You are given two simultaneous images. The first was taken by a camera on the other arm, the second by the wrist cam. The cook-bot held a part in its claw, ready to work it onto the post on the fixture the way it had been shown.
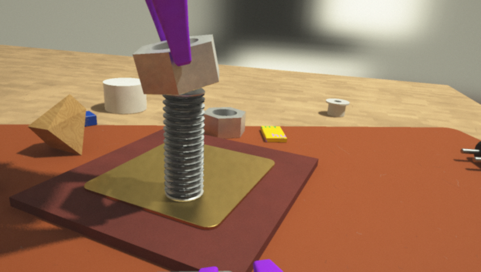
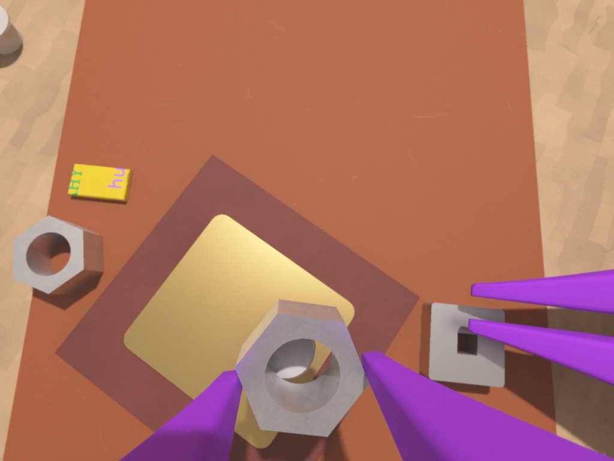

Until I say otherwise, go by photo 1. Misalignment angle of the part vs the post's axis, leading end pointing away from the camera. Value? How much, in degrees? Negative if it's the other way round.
3
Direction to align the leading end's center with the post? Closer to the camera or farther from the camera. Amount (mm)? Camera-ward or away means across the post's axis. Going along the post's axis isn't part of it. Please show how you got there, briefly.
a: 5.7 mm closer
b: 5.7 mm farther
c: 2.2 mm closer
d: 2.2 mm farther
Leading end at (183, 82), post at (183, 89)
Gap along the axis ≈ 5.0 mm
Pushed straight on, it lands at (183, 91)
Its miss has a component of 2.3 px closer to the camera
Scale that way ≈ 0.4 px/mm
Offset = 2.3 / 0.4 = 5.7 mm
Answer: b
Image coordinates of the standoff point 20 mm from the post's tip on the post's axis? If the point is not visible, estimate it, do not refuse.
(183, 52)
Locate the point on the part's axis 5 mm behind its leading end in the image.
(181, 73)
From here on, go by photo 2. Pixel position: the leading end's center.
(300, 352)
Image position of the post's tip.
(286, 349)
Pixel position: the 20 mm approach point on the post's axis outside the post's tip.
(283, 357)
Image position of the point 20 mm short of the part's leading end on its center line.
(302, 375)
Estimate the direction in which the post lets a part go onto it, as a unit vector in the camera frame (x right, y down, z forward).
[-0.01, 0.18, 0.98]
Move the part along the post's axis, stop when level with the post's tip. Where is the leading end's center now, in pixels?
(300, 350)
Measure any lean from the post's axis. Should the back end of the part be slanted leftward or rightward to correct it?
It should be slanted leftward.
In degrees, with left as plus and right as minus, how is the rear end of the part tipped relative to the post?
-3°
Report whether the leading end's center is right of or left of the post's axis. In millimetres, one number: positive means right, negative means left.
5.6
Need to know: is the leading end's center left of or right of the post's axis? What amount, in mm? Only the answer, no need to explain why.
Right, 5.6 mm
